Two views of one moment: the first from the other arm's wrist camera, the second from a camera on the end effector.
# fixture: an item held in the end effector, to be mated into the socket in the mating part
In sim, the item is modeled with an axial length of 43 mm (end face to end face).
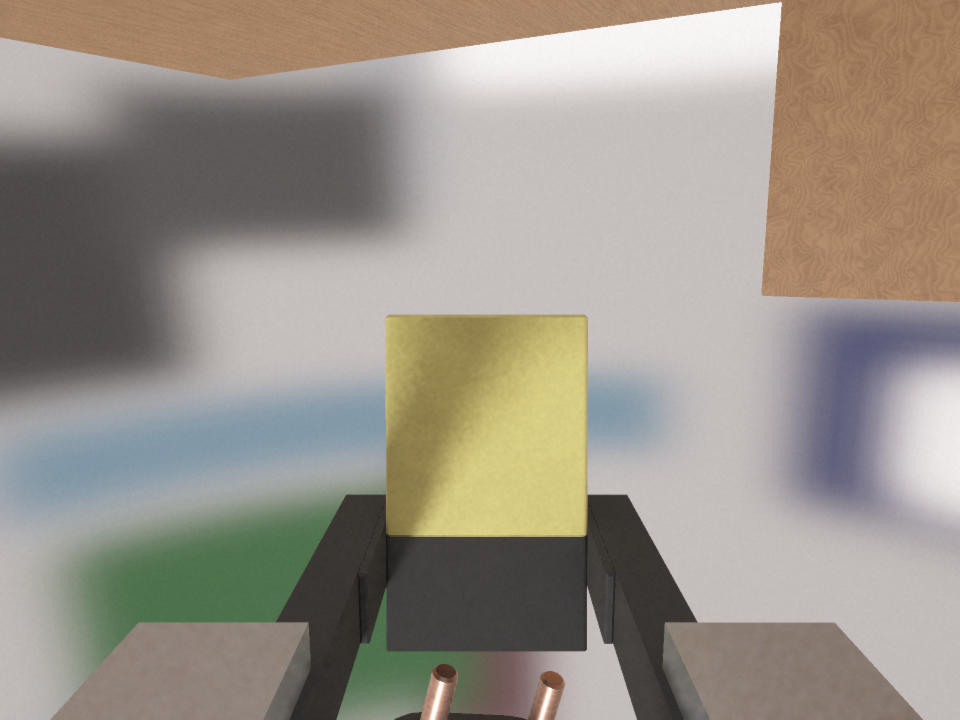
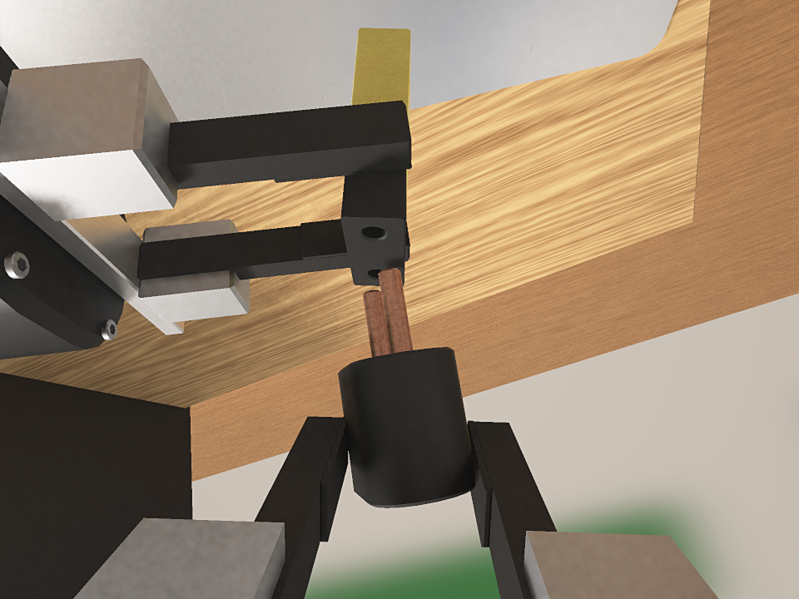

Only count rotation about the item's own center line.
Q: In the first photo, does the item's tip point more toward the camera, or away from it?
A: toward
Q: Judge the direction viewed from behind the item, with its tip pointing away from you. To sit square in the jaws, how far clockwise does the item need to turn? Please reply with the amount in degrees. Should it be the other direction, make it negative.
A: -14.2
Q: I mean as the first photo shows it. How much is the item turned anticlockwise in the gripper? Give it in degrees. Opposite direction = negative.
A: 14.2
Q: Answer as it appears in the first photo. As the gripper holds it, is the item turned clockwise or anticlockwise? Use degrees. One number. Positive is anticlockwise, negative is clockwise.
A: 14.2
